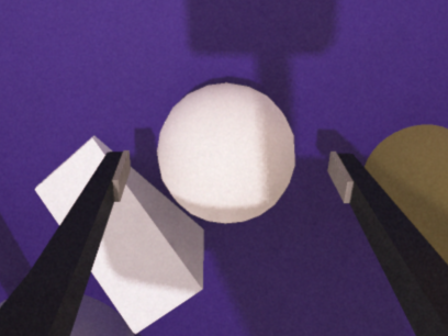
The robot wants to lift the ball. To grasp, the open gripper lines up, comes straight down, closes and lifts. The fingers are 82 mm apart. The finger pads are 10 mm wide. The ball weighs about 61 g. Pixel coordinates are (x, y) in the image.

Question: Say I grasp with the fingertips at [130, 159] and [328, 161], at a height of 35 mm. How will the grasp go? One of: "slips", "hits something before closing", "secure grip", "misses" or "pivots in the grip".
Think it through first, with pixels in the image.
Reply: Way in: clear.
The fingers overlap it by 22 mm from their tips.
Width at the pads: 55 mm
Once gripped, the pads press on it about 10° from head-on.
Weight: about 61 g
Center of mass: [225, 150], 1 mm horizontally from the middle of where it's gripped
The pads can hold that.
Answer: secure grip
